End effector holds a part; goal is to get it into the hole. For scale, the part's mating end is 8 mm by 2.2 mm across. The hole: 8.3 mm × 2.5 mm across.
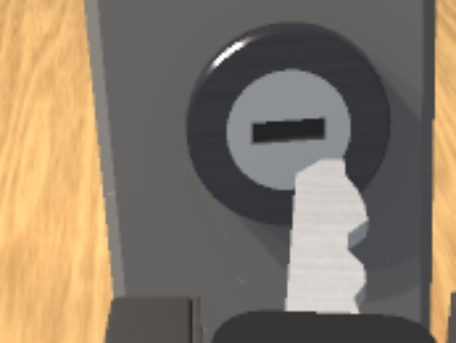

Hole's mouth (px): [288, 131]
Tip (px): [333, 167]
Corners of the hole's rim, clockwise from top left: [251, 122], [325, 117], [325, 139], [252, 144]
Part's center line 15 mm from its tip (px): [329, 249]
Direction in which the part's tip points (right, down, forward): [0.11, -0.71, 0.70]
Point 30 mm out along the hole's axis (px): [308, 234]
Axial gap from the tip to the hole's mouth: 4.4 mm
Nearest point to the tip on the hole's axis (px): [291, 144]
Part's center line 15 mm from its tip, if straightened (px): [346, 219]
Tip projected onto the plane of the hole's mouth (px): [329, 154]
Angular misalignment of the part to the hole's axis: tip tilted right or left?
Right
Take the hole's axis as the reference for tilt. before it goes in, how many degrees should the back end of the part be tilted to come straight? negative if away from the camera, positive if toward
+12°
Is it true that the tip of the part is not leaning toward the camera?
No
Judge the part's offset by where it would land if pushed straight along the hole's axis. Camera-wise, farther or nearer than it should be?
Farther
